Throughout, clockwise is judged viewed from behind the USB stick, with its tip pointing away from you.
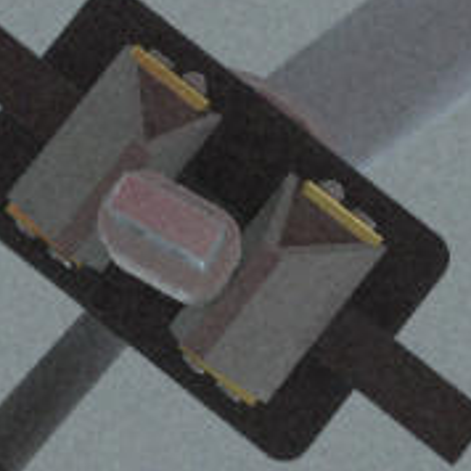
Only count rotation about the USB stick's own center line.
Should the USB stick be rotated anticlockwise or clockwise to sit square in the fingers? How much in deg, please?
9° anticlockwise
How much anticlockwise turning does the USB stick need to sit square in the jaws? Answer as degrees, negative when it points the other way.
9
